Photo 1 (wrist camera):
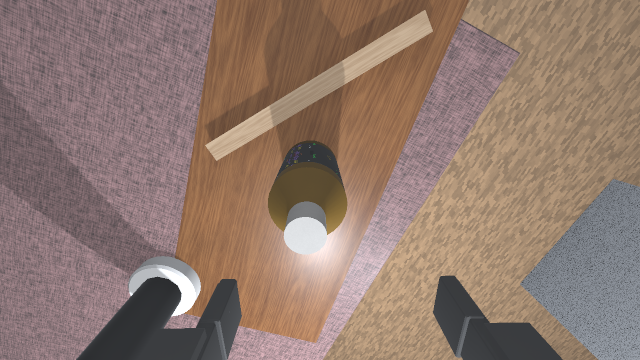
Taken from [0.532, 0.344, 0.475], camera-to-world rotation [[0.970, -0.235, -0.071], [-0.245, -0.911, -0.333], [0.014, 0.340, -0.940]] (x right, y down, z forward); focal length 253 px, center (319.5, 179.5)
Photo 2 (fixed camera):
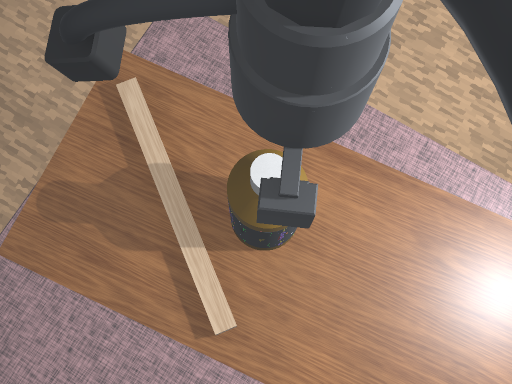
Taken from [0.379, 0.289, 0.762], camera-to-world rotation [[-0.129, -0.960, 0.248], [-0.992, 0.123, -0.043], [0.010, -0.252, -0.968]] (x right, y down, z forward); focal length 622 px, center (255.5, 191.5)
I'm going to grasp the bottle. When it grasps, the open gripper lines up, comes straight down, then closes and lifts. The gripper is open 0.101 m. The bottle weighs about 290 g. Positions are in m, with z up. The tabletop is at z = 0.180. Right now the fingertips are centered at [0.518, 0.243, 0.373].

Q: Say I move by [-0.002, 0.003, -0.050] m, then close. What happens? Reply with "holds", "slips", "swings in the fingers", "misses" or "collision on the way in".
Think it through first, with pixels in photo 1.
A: Open fingertips: [256, 239] and [400, 237]
Their height above the table: 0.143 m
Way in: clear.
The fingers overlap it by 0.011 m from their tips.
Width at the pads: 0.029 m
Once gripped, the pads press on it head-on.
Weight: about 290 g
Center of mass: [309, 185], 0.007 m horizontally from the middle of where it's gripped
The pads can hold that.
Answer: holds

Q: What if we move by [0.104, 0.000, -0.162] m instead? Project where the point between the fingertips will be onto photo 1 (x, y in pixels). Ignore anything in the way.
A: [419, 162]

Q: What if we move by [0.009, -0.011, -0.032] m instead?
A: [351, 269]
